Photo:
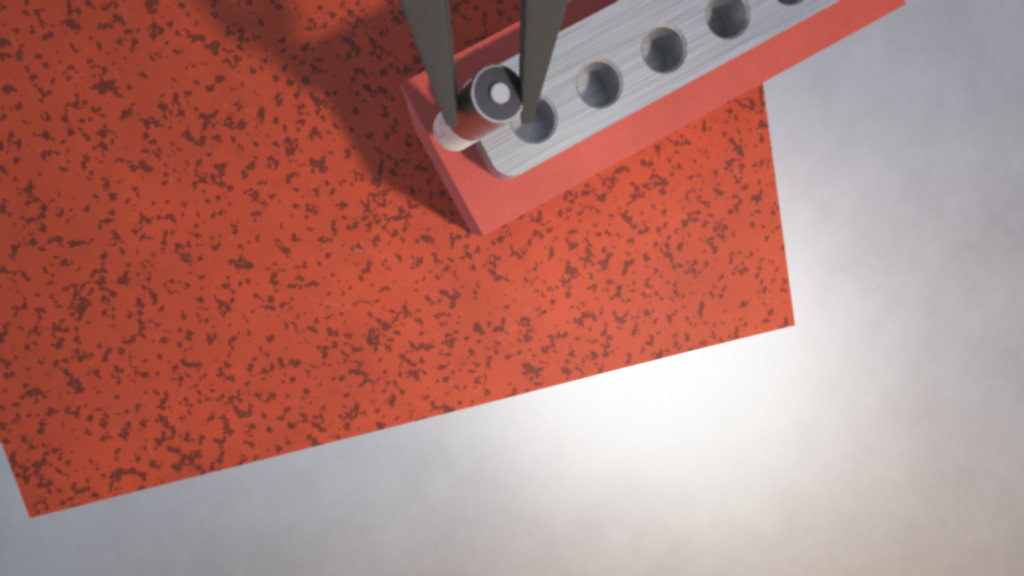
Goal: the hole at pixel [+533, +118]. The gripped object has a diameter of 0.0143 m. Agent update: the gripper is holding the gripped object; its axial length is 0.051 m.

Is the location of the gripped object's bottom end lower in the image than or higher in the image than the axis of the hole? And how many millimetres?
lower, 4.8 mm
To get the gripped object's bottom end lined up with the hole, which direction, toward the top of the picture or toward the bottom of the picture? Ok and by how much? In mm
up, 4.8 mm
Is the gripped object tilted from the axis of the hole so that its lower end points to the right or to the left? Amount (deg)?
left, 12 degrees
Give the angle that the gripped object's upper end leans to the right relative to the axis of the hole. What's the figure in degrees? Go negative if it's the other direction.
12
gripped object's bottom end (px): [453, 129]
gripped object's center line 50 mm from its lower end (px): [499, 93]
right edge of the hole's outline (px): [555, 119]
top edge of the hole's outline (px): [534, 95]
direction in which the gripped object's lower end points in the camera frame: [-0.33, -0.12, 0.94]
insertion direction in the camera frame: [-0.12, -0.12, 0.99]
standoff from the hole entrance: 1.5 mm
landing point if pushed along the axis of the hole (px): [453, 130]
